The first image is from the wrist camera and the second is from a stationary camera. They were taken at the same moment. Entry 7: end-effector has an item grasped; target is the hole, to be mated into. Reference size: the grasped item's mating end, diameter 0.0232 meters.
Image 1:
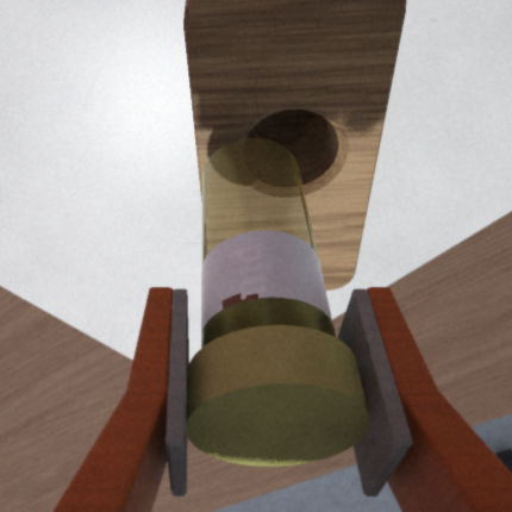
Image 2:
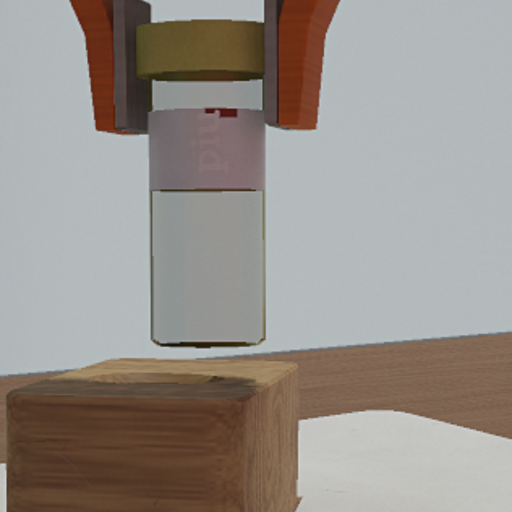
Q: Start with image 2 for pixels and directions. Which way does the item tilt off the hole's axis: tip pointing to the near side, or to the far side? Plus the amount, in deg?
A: Near side, 0.2°
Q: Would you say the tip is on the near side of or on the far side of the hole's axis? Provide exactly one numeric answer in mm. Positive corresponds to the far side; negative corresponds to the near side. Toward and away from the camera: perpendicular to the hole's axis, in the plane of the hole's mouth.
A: -1.6
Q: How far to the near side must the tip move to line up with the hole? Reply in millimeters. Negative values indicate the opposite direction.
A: -1.6
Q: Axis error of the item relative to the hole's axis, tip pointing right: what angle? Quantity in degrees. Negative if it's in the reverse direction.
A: 1.0
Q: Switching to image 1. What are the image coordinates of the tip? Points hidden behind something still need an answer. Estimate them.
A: [250, 176]
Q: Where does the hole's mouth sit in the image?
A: [291, 155]
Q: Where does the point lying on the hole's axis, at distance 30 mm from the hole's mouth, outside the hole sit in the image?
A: [306, 241]
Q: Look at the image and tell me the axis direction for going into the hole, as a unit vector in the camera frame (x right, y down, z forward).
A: [0.02, -0.69, 0.72]
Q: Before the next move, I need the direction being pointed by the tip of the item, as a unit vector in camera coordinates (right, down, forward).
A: [0.01, -0.69, 0.72]
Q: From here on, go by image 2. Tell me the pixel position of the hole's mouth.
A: [156, 378]
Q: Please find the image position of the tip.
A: [208, 344]
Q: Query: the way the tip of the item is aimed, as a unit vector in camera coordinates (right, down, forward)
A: [0.01, 0.99, 0.12]
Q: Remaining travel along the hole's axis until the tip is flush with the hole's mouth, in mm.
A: 7.0 mm
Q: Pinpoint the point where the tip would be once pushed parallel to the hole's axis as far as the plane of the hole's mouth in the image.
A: [208, 379]
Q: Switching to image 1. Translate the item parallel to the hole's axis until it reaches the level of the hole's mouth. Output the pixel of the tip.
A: [248, 158]
